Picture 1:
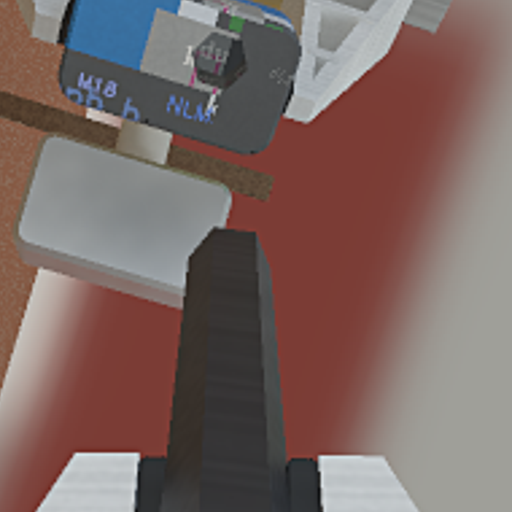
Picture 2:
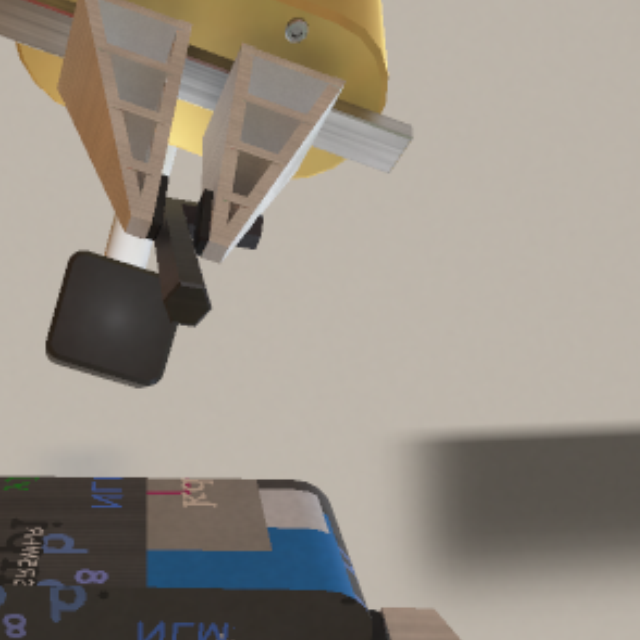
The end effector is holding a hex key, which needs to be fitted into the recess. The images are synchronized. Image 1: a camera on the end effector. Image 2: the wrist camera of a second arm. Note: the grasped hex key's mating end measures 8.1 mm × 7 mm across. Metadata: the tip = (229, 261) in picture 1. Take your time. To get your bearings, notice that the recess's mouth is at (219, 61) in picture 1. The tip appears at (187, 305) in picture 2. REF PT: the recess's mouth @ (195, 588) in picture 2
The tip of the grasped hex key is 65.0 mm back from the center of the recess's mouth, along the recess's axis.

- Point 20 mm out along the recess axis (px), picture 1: (221, 91)
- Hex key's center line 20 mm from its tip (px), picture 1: (228, 354)
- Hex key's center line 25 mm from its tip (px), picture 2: (177, 260)
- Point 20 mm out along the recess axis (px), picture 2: (186, 482)
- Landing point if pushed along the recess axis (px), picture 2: (218, 540)
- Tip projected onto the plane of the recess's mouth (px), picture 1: (219, 101)
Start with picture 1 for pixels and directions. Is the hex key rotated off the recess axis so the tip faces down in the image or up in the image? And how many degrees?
1 deg down
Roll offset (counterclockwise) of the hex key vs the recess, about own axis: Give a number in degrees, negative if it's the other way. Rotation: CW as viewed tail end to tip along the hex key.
10
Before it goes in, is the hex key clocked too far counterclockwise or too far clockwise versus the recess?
counterclockwise
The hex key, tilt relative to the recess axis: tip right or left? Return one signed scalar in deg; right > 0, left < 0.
2
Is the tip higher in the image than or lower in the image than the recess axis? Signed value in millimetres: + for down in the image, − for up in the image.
6
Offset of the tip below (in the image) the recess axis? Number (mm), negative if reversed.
6
